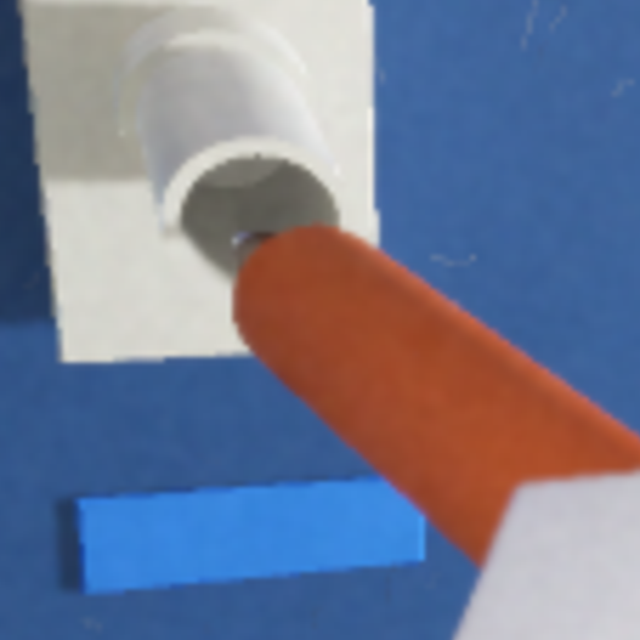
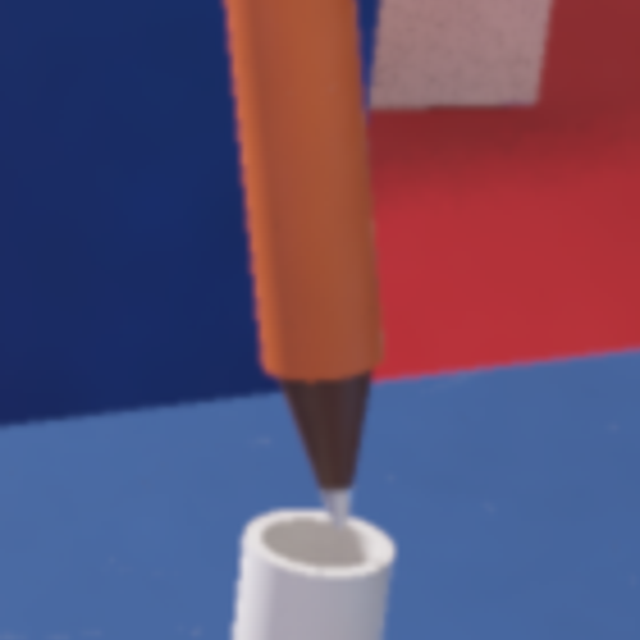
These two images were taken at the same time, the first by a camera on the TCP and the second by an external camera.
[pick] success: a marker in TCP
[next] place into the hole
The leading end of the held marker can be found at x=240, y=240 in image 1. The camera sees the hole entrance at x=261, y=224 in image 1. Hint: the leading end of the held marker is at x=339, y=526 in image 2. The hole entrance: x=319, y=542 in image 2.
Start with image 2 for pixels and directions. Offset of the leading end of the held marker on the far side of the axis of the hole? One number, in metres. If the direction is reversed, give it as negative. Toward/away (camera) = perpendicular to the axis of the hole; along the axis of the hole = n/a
-0.0006
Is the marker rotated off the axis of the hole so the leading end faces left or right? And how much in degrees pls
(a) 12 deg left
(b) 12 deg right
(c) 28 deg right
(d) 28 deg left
b
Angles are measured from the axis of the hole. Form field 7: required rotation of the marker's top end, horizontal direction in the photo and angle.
Right, 12°
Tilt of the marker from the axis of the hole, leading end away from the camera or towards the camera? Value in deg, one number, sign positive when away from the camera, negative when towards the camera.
-2
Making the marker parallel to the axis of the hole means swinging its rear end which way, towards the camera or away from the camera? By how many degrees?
towards, 2 deg
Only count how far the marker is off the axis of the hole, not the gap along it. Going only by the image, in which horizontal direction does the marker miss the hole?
Rightward
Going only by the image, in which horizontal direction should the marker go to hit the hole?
Leftward
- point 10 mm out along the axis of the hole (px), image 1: x=272, y=254
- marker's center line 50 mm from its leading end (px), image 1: x=410, y=380
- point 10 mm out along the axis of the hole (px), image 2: x=327, y=476
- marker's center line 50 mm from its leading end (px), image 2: x=306, y=169
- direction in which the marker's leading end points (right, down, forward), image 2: [0.06, 0.84, 0.53]
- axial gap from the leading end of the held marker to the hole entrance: 0.0031 m
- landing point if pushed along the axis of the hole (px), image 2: x=337, y=547
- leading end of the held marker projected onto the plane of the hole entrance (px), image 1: x=237, y=230
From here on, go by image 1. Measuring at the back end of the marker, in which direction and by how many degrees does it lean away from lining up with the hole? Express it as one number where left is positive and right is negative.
-12°
